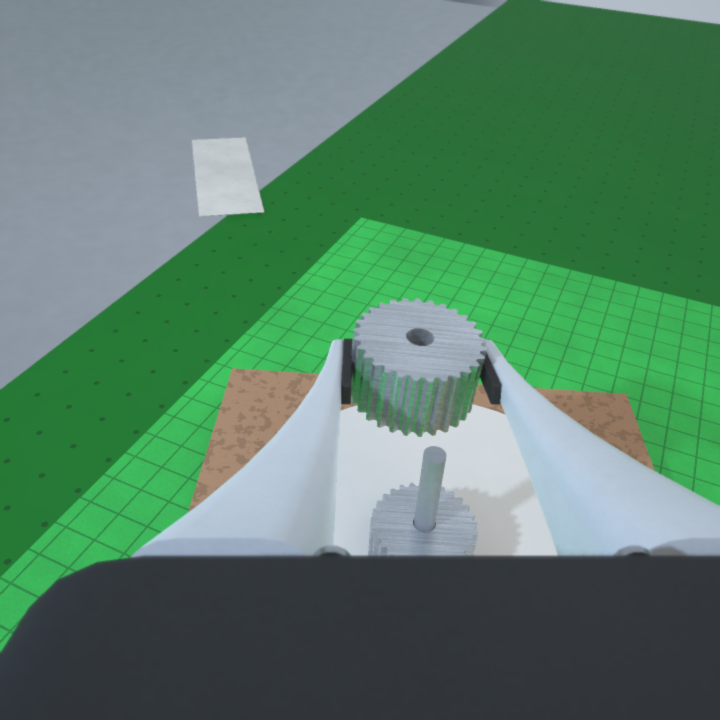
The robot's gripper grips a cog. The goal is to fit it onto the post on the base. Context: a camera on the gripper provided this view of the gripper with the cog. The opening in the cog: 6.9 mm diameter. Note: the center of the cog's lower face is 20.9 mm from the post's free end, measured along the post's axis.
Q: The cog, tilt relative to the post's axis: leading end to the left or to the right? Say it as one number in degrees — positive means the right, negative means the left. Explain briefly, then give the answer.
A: Leading end at [410, 391]
10 mm back along its center line: [415, 361]
If it were straight, that would be at [414, 360]
The difference has a component of 1.8 px to the right
At about 4.03 px/mm, that's 1.8 / 4.03 = 0.4 mm
Its upper end leans asin(0.4 / 10) = 2° that way, so its leading end points to the left
So: -2
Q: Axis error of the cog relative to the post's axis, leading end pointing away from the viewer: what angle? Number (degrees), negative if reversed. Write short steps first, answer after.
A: If it were straight, the cog would be seen about 49° from end-on
It's seen about 48° from end-on
Its upper end leans 49 - 48 = 1° toward the viewer, so its leading end points away from the viewer
So: 1
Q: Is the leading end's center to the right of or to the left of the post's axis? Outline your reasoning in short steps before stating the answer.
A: Leading end at [410, 391], post at [435, 454]
Gap along the axis ≈ 20.9 mm
Pushed straight on, it lands at [404, 447]
Its miss has a component of 31.2 px to the left
Scale that way ≈ 3.65 px/mm
Offset = 31.2 / 3.65 = 8.5 mm
So: Left
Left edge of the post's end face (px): [423, 452]
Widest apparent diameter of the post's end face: 23 px
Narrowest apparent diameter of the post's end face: 17 px
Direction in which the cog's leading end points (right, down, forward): [-0.08, 0.76, 0.64]
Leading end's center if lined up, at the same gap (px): [443, 397]
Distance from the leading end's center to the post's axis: 8.6 mm
